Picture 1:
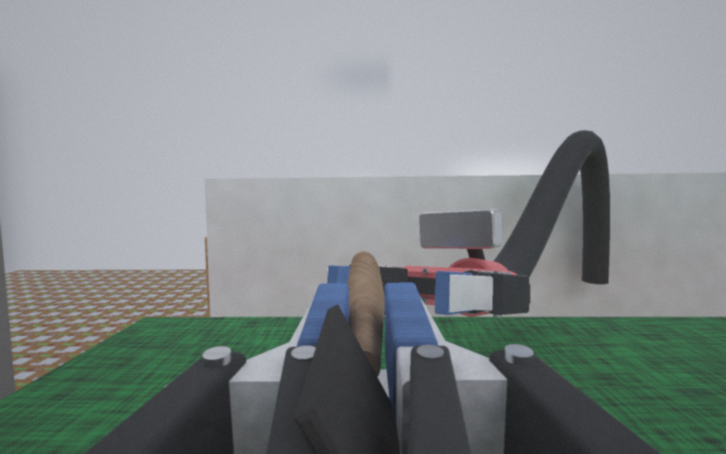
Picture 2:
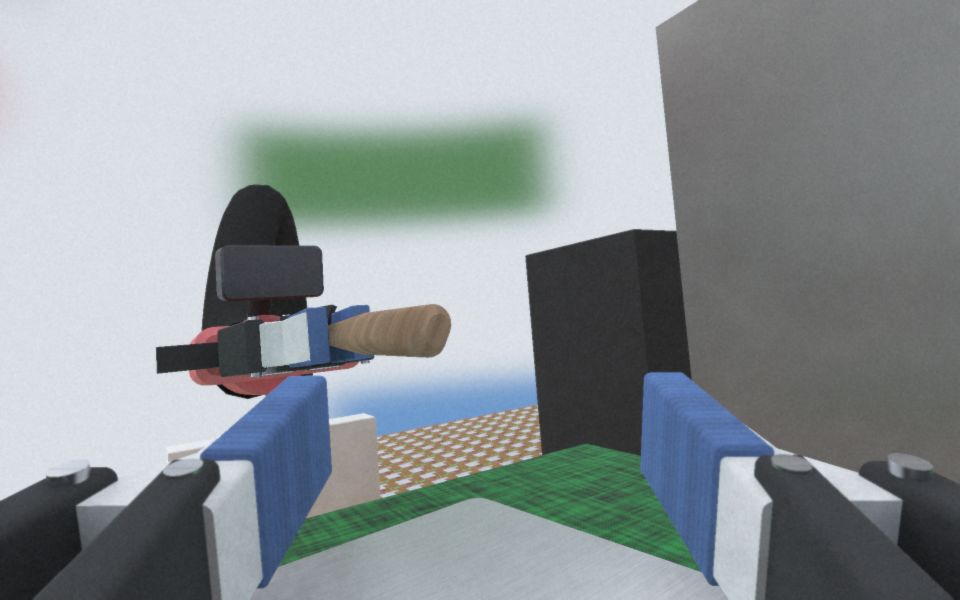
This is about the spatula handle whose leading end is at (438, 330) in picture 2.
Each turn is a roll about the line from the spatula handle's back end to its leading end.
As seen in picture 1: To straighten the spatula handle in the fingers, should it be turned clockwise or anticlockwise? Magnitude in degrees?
27.3° clockwise

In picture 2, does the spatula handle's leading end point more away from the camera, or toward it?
toward

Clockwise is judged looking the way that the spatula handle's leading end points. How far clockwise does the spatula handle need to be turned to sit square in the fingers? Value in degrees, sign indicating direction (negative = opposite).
+27.3

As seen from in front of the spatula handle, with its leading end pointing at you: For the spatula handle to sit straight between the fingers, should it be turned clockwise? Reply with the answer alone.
no
